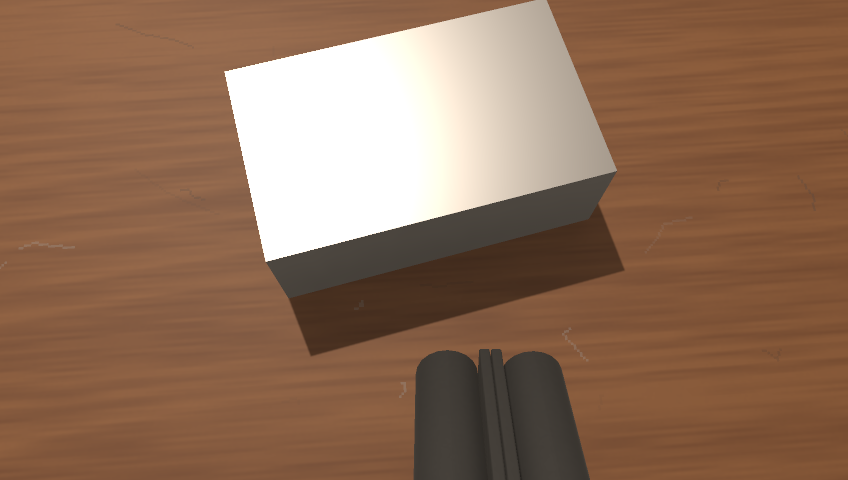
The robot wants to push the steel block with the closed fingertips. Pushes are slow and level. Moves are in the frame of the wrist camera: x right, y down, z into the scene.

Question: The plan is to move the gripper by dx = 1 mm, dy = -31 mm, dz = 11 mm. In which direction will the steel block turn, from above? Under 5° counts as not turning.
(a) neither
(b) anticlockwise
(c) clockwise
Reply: b
